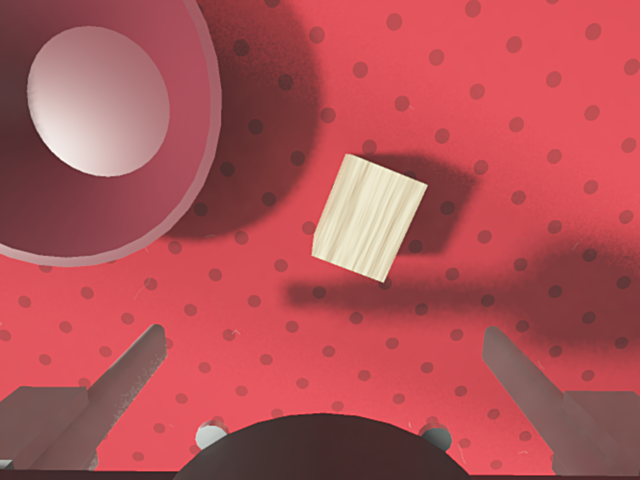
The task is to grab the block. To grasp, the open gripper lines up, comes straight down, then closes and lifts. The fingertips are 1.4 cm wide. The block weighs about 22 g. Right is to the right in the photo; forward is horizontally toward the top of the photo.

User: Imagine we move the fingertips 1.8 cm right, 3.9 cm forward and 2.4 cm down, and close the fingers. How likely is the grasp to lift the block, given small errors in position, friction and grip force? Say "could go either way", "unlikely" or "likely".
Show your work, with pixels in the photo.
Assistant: Open fingertips: [229, 217] and [513, 218]
Their height above the table: 2.1 cm
Way in: clear.
The fingers overlap it by 1.4 cm from their tips.
Width at the pads: 3.1 cm
Once gripped, the pads press on it about 10° from head-on.
Weight: about 22 g
Center of mass: [363, 213], 0.2 cm horizontally from the middle of where it's gripped
The pads can hold that.
Answer: likely

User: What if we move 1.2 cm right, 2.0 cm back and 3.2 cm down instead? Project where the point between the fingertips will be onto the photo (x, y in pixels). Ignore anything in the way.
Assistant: [350, 346]

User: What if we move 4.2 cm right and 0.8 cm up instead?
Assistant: [451, 353]

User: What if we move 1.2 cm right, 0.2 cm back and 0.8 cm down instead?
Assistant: [356, 336]
